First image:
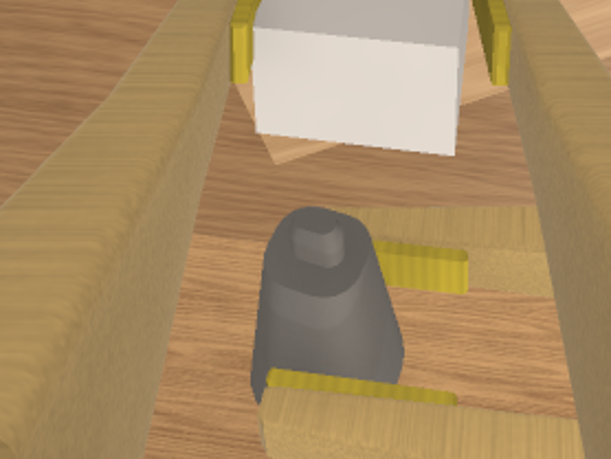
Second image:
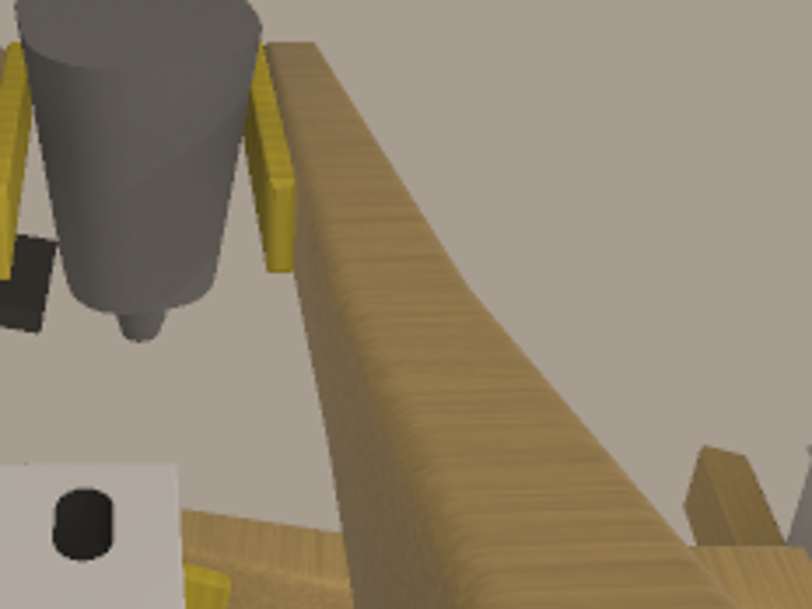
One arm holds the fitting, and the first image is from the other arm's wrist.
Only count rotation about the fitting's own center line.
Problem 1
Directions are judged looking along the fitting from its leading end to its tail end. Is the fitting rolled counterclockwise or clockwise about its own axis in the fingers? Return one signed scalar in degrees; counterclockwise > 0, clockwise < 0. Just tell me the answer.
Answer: -11

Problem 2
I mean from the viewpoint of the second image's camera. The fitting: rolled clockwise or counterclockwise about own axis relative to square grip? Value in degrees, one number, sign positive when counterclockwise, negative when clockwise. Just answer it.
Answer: 11

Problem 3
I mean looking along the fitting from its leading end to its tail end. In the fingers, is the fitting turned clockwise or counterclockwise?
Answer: Clockwise
